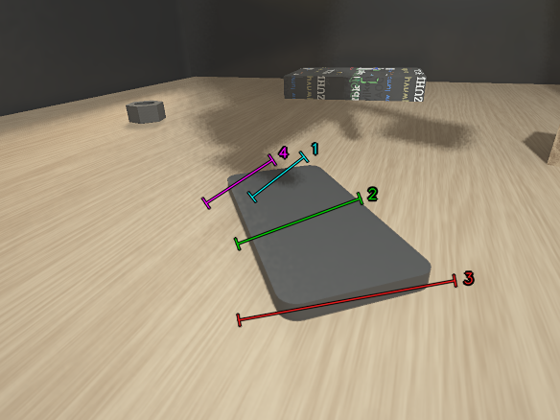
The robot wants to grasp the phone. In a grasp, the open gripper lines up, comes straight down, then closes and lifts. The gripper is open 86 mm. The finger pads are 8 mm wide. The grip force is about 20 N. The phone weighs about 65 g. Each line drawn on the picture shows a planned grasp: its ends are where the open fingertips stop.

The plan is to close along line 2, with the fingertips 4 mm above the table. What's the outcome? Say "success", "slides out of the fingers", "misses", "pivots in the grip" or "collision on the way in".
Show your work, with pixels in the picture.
Open fingertips: [237, 243] and [360, 198]
Way in: clear.
The fingers overlap it by 4 mm from their tips.
Width at the pads: 73 mm
Once gripped, the pads press on it about 20° from head-on.
Weight: about 65 g
Center of mass: [305, 217], 1 mm horizontally from the middle of where it's gripped
The pads can hold that.
Answer: success
